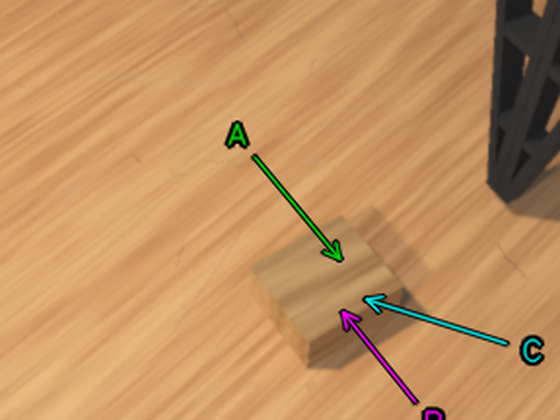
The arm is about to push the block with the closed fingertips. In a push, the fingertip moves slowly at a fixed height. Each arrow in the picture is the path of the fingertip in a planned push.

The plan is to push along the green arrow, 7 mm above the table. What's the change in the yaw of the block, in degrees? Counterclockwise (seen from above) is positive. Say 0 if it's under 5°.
-23
